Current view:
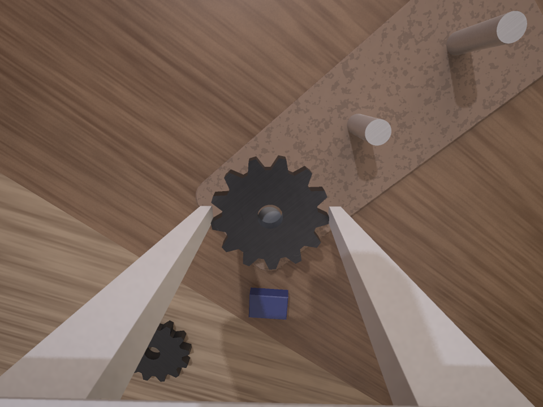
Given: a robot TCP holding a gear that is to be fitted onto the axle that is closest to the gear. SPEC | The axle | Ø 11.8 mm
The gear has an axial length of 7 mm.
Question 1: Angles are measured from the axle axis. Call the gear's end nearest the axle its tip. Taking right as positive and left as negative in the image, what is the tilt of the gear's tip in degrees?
-3°
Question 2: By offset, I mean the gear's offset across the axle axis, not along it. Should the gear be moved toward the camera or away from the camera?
away from the camera
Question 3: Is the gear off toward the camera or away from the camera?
toward the camera
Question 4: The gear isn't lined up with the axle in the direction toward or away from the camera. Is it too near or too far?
Too near
